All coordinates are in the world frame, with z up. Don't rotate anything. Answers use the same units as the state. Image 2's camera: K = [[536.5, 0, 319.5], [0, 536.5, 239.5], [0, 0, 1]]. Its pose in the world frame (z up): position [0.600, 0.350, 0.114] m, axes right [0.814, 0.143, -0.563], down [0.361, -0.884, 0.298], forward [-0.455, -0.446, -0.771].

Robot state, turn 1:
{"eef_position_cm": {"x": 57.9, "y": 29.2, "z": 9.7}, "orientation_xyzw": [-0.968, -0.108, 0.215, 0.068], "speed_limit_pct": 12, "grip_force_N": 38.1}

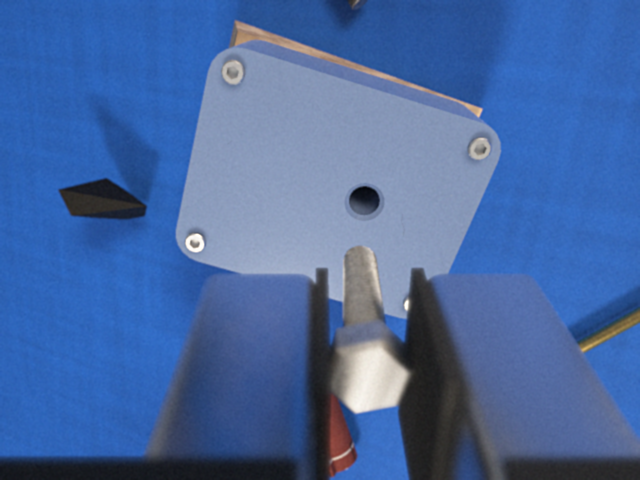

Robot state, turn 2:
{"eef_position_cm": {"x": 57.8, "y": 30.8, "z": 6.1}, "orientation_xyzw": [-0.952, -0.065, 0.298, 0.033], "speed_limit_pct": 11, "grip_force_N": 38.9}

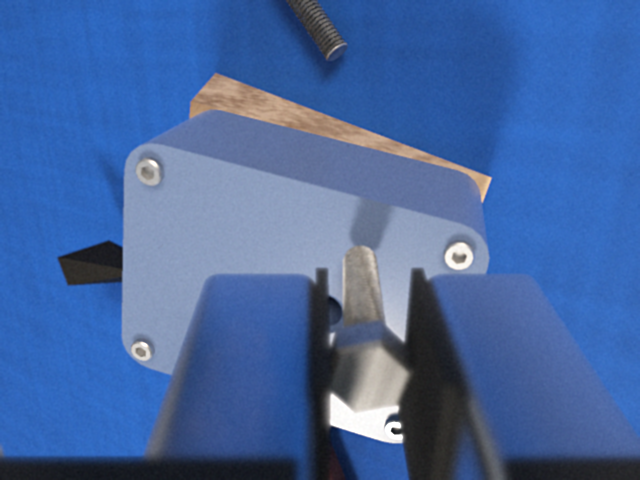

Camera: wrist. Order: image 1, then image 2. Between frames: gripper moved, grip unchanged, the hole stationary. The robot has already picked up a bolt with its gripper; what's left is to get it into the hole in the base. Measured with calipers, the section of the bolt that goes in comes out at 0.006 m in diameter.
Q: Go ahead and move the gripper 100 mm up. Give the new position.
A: {"x": 57.8, "y": 30.8, "z": 16.1}

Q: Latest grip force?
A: 38.9 N
